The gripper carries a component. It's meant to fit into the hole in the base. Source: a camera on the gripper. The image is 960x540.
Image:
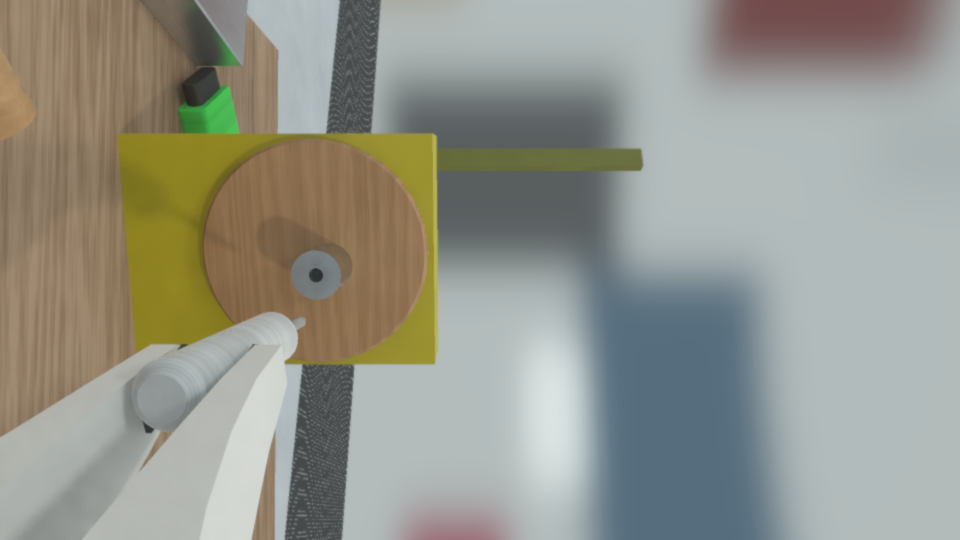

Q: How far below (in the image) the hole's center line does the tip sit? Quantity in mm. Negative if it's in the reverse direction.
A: 9.2
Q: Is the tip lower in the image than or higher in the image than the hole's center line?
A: Lower
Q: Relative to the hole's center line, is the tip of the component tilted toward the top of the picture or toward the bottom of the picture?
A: Down
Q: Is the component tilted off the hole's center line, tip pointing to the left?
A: No
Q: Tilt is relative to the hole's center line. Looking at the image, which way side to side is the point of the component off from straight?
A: Right
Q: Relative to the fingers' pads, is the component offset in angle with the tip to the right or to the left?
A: Right
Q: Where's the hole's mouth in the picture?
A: (316, 275)
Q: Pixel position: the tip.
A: (305, 319)
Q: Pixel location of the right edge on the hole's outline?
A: (323, 275)
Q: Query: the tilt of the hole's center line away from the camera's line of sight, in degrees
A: 17.2
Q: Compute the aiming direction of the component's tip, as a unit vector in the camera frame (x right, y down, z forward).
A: [0.03, -0.09, 1.00]
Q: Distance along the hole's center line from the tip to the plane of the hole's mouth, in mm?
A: 11.4 mm
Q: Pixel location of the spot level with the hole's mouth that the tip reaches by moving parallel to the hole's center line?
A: (316, 309)
